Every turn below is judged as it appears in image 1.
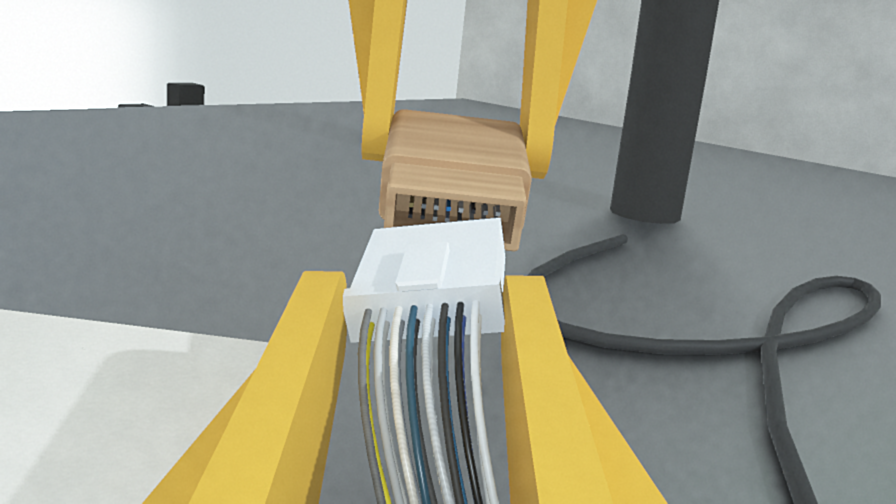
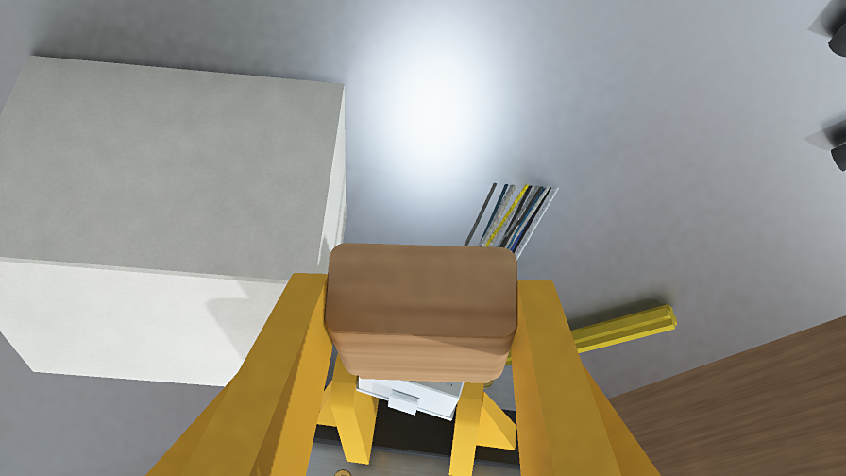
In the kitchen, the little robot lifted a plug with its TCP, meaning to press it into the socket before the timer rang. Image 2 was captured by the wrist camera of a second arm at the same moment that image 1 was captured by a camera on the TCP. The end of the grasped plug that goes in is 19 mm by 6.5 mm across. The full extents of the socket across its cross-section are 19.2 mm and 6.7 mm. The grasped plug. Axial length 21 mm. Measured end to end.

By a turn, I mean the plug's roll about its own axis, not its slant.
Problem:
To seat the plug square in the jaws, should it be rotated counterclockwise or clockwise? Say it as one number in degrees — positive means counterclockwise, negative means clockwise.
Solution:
-9
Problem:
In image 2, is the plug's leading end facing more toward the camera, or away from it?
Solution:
toward
